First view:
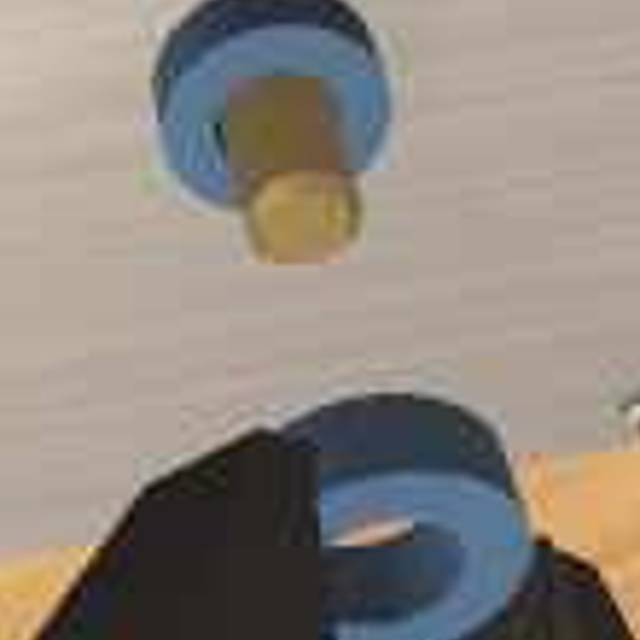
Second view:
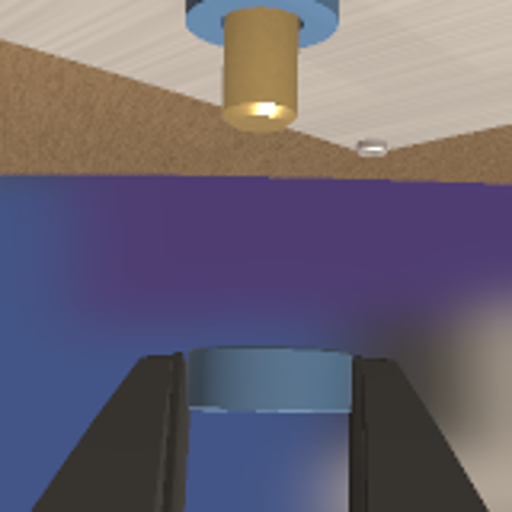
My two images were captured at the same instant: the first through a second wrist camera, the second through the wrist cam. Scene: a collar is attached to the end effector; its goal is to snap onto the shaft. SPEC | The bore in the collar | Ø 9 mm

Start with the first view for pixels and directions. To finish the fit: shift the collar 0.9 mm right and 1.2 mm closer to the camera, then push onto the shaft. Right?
Not yet. That move goes the wrong way. Move the collar 0.9 mm right and 1.2 mm farther from the camera. Then guide it straight on.
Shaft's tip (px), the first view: [306, 228]
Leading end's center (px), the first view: [363, 493]
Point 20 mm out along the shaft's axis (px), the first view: [368, 452]
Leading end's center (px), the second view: [269, 352]
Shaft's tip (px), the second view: [259, 123]
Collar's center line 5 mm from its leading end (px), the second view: [268, 402]
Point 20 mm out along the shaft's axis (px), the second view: [255, 313]
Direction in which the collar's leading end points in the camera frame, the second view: [0.02, -0.99, 0.14]
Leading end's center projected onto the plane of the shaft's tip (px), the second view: [273, 124]
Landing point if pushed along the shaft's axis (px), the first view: [290, 219]
